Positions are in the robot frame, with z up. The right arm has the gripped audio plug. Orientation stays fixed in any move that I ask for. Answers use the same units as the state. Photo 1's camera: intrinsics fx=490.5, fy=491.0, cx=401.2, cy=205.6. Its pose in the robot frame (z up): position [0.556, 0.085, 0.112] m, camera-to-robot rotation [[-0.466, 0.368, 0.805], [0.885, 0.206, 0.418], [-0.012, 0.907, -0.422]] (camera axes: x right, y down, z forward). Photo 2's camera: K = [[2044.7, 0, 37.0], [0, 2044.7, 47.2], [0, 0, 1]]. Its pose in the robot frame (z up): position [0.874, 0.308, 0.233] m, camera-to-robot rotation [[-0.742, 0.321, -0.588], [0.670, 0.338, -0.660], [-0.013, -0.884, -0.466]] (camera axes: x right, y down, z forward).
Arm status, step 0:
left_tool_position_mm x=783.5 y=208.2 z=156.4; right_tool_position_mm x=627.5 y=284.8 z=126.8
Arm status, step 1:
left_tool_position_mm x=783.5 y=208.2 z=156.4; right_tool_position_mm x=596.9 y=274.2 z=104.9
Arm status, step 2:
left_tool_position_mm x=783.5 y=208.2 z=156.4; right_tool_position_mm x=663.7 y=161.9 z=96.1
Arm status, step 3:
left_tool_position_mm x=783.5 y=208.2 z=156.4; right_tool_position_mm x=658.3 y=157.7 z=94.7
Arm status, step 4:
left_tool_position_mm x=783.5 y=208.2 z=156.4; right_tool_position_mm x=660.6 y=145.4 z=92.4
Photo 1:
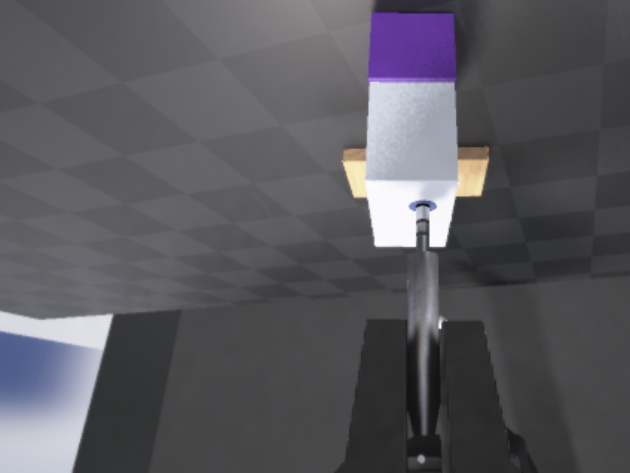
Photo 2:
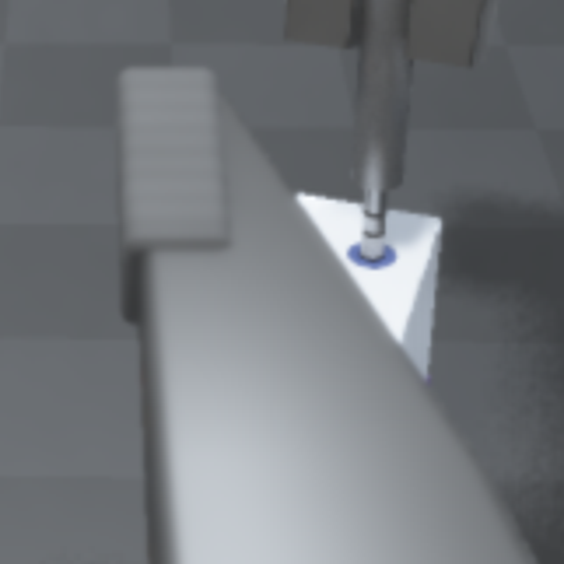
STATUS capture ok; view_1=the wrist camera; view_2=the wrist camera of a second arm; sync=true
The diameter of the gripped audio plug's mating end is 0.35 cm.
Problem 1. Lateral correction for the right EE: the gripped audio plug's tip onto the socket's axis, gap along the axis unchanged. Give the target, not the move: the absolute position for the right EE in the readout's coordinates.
x=660.4 y=145.3 z=92.4
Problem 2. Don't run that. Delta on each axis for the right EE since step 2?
x=-3.1 y=-16.5 z=-3.7
